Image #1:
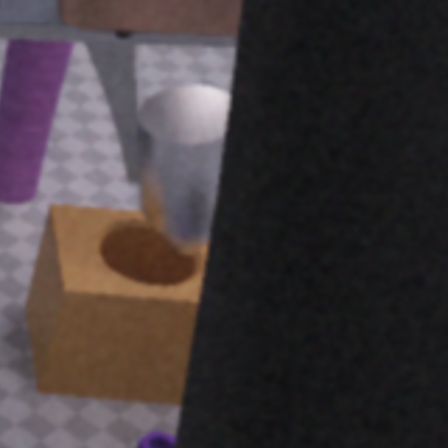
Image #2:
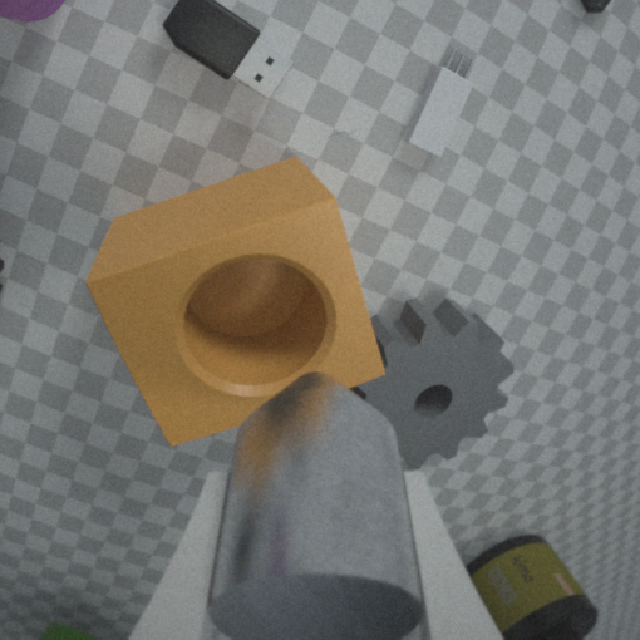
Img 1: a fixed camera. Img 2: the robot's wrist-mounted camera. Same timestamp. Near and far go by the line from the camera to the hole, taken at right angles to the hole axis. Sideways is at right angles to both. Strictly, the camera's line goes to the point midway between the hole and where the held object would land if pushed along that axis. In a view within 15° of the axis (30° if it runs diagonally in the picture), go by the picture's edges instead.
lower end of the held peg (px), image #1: (186, 245)
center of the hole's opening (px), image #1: (148, 251)
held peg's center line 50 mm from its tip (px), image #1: (188, 121)
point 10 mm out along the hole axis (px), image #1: (155, 228)
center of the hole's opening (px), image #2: (257, 329)
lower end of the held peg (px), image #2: (316, 389)
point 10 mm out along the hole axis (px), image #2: (262, 353)
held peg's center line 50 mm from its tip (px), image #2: (316, 606)
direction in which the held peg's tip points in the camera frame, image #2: [0.00, -0.34, 0.94]
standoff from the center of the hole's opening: 13 mm
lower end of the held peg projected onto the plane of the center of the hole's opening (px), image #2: (304, 358)
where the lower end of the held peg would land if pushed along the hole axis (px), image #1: (177, 275)
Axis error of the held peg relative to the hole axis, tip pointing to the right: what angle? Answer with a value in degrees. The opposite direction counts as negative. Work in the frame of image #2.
+13
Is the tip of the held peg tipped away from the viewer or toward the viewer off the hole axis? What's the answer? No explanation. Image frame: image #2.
toward
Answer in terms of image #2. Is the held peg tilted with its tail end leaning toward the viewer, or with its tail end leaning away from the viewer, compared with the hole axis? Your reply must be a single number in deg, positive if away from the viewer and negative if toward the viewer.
+3
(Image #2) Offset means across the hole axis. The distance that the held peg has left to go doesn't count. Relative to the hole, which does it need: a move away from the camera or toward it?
toward
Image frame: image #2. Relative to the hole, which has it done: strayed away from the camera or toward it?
away
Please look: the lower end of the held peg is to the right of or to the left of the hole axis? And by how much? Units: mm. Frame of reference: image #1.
right, 11 mm
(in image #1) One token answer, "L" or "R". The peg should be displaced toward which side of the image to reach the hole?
L
